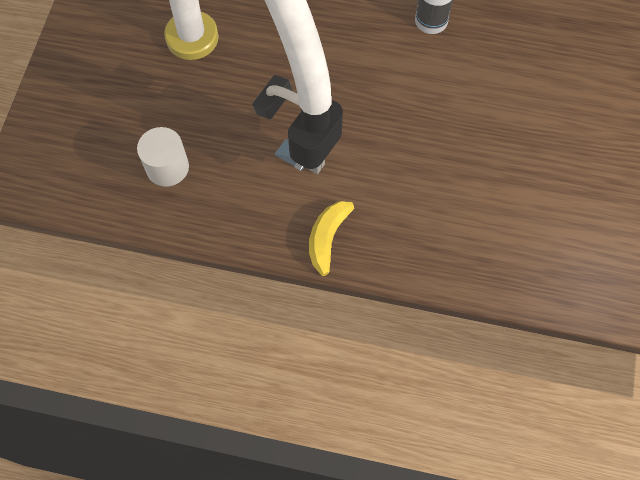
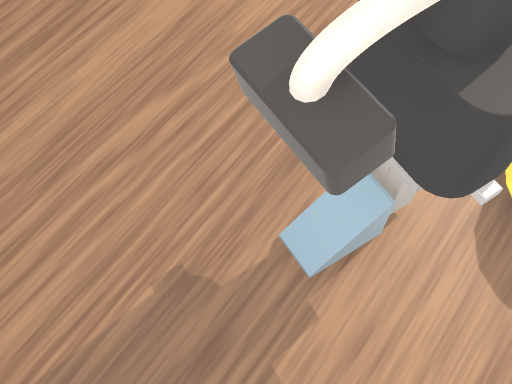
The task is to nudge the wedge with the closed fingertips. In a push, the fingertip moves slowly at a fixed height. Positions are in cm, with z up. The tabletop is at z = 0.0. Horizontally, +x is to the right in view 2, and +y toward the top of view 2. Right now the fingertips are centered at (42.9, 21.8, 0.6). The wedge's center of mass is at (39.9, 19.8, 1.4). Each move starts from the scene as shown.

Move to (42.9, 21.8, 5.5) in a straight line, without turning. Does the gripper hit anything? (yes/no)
no

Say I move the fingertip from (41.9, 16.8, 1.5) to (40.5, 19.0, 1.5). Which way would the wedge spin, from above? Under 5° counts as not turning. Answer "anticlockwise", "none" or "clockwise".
none

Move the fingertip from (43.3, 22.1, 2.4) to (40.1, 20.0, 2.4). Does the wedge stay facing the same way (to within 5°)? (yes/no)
yes

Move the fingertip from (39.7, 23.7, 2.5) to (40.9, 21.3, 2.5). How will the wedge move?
It slides, and turns clockwise by about 25° (seen from above).

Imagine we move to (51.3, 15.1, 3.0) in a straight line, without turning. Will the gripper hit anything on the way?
No.

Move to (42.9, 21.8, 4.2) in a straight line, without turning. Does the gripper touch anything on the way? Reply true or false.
false

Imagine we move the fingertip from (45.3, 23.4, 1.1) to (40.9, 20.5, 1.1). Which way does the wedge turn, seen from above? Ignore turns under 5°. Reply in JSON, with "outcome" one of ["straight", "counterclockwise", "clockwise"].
{"outcome": "straight"}

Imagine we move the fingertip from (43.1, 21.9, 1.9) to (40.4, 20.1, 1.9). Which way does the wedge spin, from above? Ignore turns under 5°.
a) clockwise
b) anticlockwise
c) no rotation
c

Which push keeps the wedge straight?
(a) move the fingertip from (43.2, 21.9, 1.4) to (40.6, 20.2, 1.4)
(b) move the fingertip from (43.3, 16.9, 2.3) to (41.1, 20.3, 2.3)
(a)
